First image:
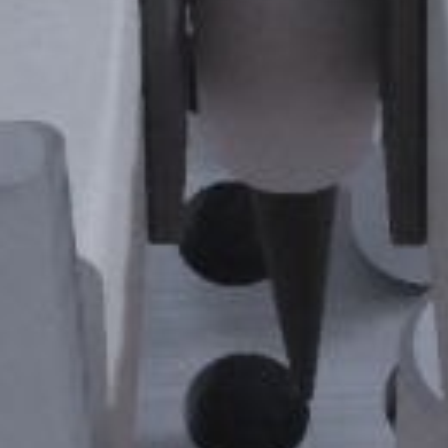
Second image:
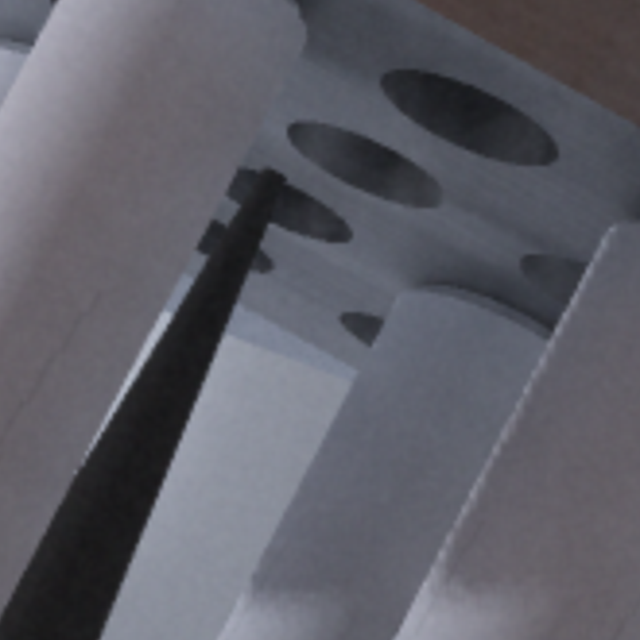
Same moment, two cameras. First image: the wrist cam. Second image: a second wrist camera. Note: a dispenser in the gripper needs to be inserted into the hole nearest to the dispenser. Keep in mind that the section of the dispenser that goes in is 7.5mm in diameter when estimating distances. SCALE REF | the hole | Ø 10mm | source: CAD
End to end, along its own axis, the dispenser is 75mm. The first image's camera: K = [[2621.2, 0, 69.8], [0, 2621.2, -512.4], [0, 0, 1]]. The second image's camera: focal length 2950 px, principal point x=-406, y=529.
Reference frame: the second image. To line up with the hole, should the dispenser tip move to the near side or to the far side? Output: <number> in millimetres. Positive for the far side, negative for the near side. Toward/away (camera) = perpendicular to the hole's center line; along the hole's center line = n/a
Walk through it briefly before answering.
The second image: tip at x=274, y=173, hole at x=365, y=165
The first image: tip at x=304, y=394, hole at x=246, y=410
Let g be the gap along the axis, d the offset away from the second image's camera, and s the offset to the right in the second image
s ≈ -4.4 mm
In the second image it looks 2.6 mm out along the axis: 0.96 g + 0.29 d = 2.6
In the first image it looks 1.1 mm out along the axis: 0.46 g + 0.86 d - 0.21 s = 1.1
Solving: g = 3.2 mm, d = -1.5 mm
Final answer: 1.5
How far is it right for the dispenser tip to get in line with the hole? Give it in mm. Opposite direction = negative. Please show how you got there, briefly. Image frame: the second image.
Tip at x=274, y=173, hole at x=365, y=165
Gap along the axis ≈ 3.2 mm
Pushed straight in, it lands at x=300, y=125
Its miss has a component of 76.2 px left
Scale that way ≈ 17.52 px/mm
Offset = 76.2 / 17.52 = 4.3 mm
Final answer: 4.3
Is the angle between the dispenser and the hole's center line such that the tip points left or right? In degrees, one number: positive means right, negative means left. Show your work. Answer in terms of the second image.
Tip at x=274, y=173
20 mm back along its center line: x=120, y=479
If it were straight, that would be at x=114, y=476
The difference has a component of 7.2 px right
At about 17.67 px/mm, that's 7.2 / 17.67 = 0.4 mm
Its tail end leans asin(0.4 / 20) = 1° that way, so its tip points left
Final answer: -1
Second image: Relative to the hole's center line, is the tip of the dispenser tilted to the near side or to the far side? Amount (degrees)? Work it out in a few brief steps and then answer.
If it were straight, the dispenser would be seen about 74° from end-on
It's seen about 74° from end-on
Its tail end leans 74 - 74 = 0°
Final answer: 0°
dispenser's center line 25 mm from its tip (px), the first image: x=295, y=222
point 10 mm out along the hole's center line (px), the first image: x=243, y=347
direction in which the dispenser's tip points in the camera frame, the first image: [0.09, 0.73, 0.68]
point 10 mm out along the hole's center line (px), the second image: x=286, y=315
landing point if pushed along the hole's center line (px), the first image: x=304, y=414
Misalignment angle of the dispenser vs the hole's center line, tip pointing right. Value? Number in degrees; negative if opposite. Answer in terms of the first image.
1
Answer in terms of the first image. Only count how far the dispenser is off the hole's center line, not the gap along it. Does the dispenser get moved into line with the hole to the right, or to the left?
left
